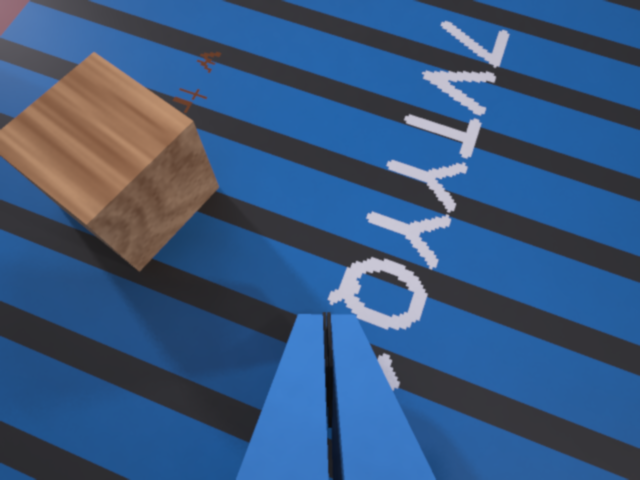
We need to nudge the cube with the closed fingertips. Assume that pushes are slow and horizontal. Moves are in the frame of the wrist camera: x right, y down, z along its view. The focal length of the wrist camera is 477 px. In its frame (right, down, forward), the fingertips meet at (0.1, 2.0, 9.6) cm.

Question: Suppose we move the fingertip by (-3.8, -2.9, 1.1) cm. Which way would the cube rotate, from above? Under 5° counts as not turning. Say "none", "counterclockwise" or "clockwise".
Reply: none

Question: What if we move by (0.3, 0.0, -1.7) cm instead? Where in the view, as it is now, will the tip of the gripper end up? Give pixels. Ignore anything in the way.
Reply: (345, 360)

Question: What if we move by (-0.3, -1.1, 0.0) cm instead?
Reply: (313, 282)
